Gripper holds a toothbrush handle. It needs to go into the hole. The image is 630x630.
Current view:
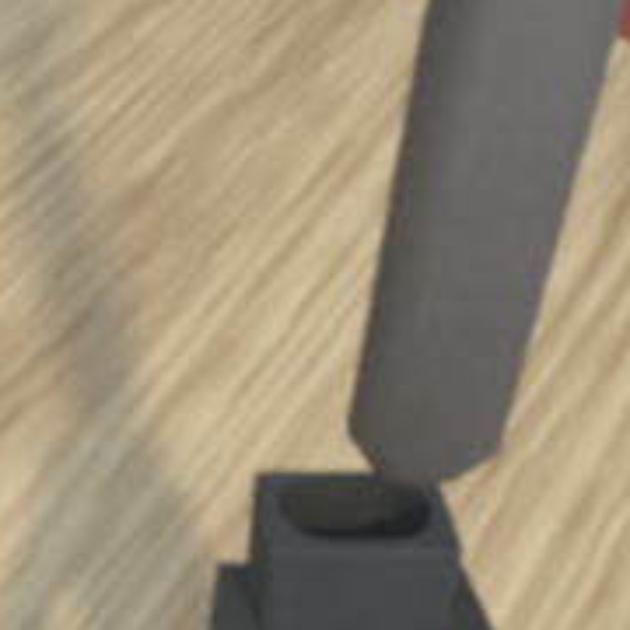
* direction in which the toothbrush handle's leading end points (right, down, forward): [-0.04, 0.83, 0.56]
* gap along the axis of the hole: 8.1 mm
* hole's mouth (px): x=355, y=508
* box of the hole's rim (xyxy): [278, 478, 433, 539]

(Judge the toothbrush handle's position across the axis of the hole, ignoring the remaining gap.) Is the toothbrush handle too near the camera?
Yes

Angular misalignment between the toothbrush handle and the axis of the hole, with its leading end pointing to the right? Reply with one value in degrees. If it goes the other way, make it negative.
-2

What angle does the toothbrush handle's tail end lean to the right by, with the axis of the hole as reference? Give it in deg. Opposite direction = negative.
2
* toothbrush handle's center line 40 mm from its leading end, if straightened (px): x=487, y=86

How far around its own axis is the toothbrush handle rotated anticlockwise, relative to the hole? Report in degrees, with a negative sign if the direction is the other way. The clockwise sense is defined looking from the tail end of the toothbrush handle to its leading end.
0
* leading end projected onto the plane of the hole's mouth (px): x=404, y=526

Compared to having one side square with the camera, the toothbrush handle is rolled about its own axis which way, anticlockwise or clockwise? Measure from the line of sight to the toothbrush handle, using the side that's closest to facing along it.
anticlockwise
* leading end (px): x=415, y=466

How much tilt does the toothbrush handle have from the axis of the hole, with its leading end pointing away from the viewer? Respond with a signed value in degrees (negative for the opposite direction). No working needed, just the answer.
-1

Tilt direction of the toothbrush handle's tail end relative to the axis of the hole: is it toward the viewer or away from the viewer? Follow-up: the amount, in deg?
away, 1 degree
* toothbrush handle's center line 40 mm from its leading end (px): x=504, y=84
